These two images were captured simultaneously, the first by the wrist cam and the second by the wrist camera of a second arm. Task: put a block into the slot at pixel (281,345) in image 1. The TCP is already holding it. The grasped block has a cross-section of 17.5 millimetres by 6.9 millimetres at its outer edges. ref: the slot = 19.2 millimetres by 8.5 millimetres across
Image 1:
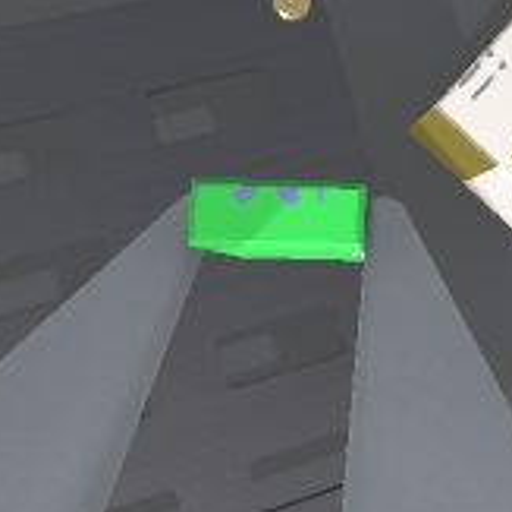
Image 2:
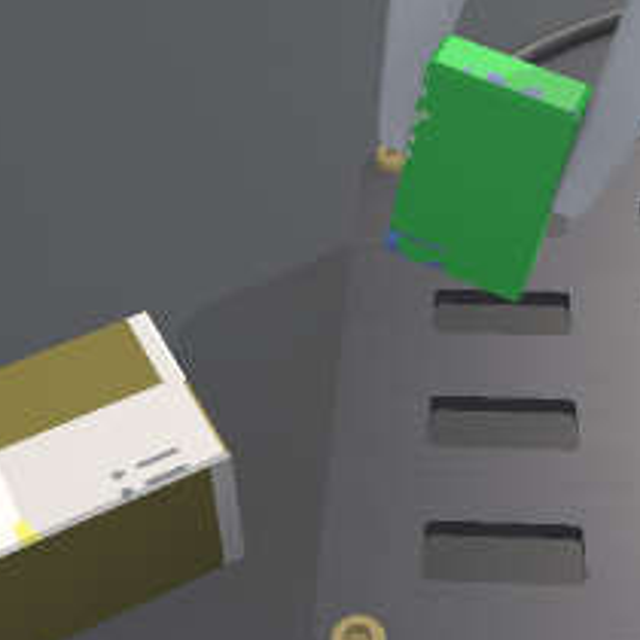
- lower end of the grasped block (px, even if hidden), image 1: (306, 233)
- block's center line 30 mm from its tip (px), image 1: (277, 214)
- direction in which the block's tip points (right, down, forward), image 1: [-0.04, 0.10, 0.99]
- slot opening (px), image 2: (501, 312)
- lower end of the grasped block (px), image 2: (457, 261)
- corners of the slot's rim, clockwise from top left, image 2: (434, 289), (569, 292), (571, 336), (432, 332)
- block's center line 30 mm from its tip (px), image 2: (509, 76)
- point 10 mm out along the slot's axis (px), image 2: (503, 260)
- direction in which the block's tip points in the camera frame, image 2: [-0.15, 0.75, 0.65]
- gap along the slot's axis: 24 mm
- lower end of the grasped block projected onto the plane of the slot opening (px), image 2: (457, 392)
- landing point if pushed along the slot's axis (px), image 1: (292, 243)
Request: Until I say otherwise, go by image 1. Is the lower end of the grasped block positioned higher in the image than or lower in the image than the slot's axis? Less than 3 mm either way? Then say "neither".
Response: higher
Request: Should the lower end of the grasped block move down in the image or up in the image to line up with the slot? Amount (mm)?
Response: down, 16 mm
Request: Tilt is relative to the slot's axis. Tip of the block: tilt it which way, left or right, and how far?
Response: 11° to the left
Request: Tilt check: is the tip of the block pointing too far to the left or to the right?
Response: right
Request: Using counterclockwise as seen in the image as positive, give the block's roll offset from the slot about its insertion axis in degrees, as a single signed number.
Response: -18
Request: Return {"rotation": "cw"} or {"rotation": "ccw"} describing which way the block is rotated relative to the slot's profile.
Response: {"rotation": "cw"}
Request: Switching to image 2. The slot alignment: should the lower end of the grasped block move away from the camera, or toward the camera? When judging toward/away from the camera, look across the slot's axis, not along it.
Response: away
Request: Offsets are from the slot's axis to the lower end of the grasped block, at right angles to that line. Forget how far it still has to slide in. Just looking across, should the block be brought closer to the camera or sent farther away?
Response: farther away
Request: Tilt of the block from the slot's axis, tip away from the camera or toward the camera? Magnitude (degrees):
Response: away, 3°
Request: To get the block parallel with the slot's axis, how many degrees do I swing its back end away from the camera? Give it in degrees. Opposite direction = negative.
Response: 3
